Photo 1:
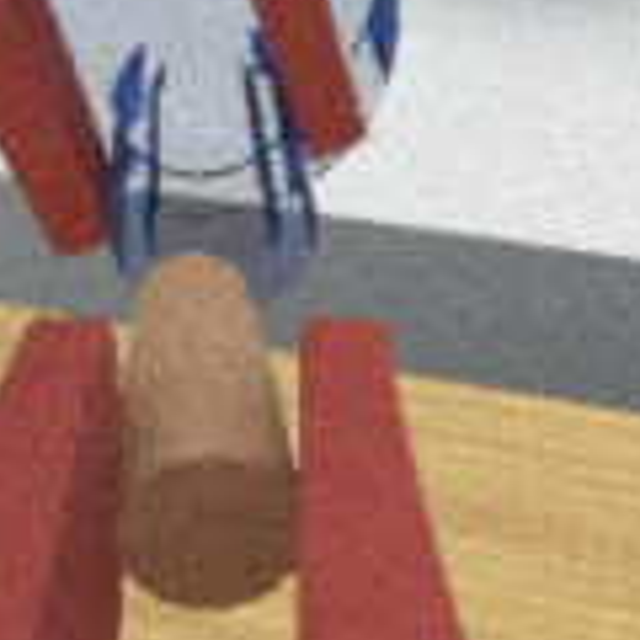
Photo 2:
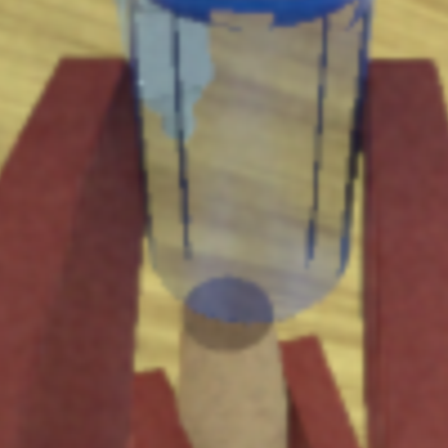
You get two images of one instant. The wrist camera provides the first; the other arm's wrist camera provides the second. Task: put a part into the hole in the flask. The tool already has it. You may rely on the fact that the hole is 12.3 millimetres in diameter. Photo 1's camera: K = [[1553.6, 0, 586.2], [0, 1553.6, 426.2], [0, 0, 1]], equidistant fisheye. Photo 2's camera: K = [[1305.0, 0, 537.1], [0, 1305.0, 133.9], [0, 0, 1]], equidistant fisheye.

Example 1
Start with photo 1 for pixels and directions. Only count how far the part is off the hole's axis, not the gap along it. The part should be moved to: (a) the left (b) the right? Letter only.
b
